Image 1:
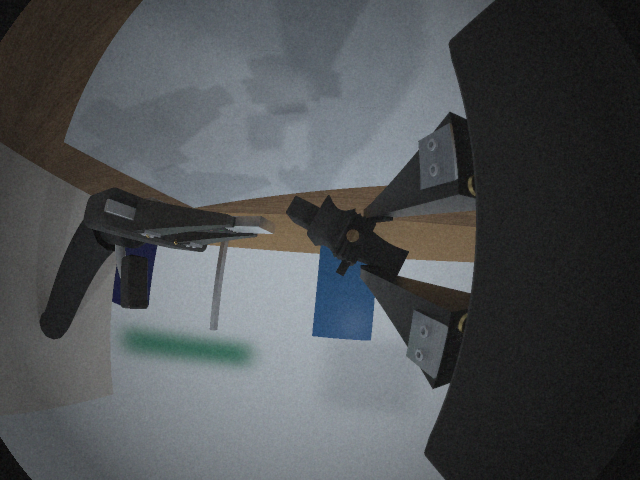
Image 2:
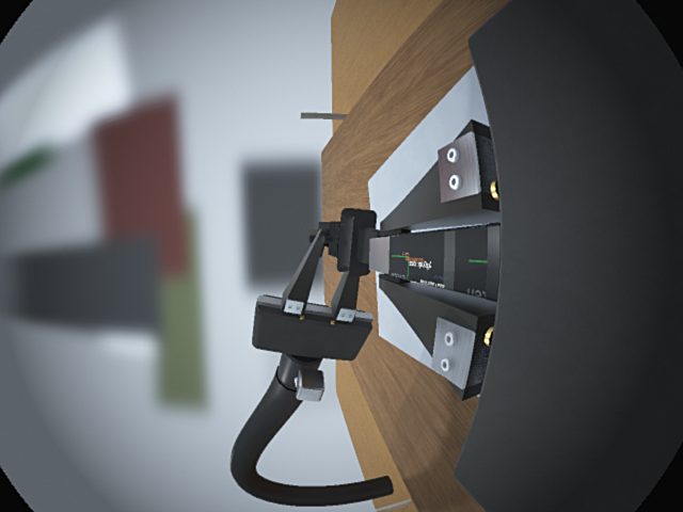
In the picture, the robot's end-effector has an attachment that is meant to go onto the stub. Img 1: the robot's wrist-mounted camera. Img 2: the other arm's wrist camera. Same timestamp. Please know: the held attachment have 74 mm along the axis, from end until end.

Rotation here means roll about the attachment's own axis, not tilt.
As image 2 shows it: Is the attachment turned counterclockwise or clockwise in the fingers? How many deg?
counterclockwise, 11°

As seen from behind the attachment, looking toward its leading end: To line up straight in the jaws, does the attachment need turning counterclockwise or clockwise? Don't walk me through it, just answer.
counterclockwise
